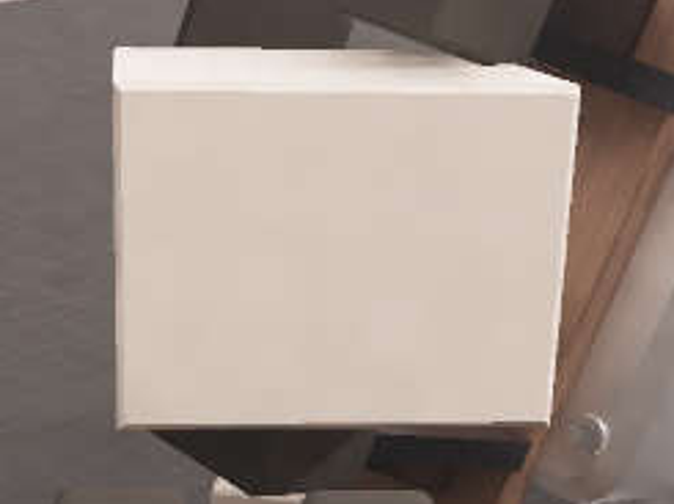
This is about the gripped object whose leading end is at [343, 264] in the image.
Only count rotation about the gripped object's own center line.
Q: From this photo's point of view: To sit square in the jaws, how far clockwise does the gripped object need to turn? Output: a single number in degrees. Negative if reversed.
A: 19

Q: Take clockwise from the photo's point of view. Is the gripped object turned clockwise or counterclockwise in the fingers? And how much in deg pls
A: Counterclockwise, 19°

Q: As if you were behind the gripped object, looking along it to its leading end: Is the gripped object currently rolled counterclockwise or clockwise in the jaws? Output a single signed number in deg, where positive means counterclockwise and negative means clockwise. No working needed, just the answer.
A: -19
